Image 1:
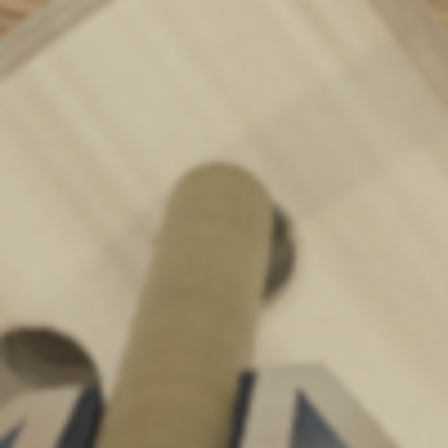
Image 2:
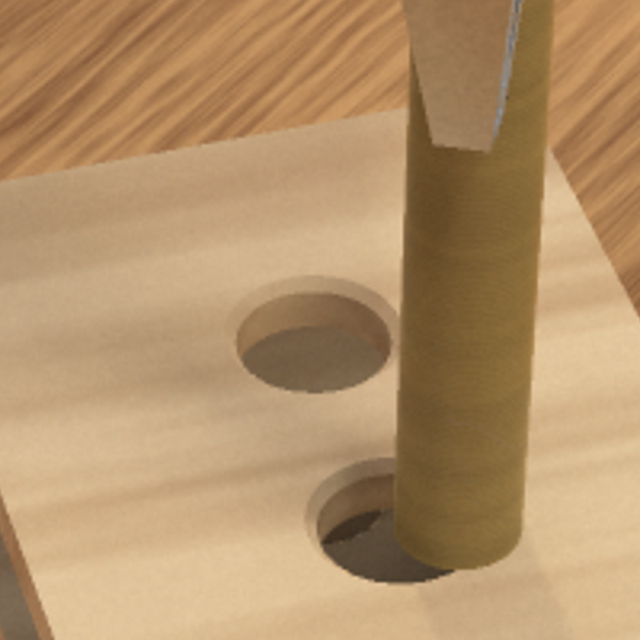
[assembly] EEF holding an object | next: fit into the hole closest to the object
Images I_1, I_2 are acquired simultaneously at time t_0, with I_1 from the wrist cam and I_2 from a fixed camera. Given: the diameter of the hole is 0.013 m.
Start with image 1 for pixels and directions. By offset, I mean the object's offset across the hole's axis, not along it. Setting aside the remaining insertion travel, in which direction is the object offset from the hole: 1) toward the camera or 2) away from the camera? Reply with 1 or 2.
1

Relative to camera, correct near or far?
Far

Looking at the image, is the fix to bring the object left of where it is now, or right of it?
The fix is to bring it right.

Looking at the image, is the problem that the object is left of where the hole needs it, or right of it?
It's left of it.
